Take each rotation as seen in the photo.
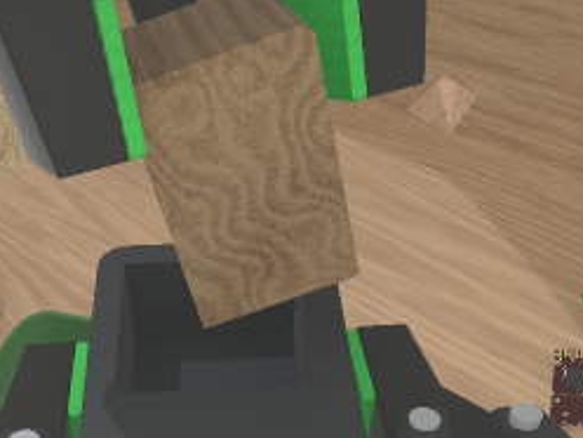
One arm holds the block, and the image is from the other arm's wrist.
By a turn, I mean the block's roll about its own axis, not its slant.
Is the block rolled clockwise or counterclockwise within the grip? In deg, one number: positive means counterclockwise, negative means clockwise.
-12
